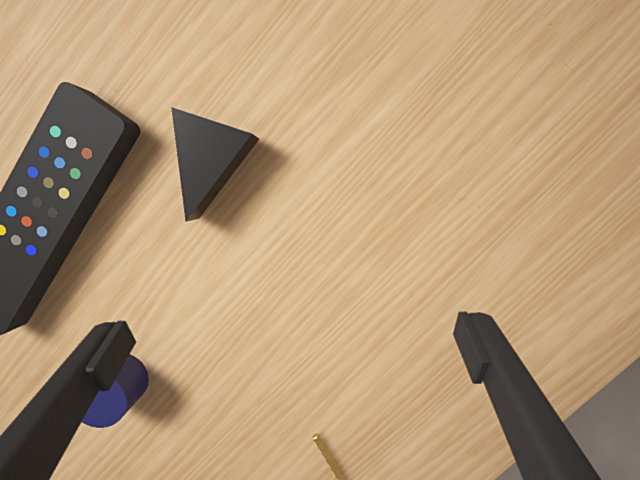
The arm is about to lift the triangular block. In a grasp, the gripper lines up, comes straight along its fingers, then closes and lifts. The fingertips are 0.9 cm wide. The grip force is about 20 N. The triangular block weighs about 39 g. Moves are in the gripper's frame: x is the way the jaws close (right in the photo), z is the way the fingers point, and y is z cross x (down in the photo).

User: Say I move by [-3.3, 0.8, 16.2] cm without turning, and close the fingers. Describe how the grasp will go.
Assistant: A finger hits the triangular block on the way in.
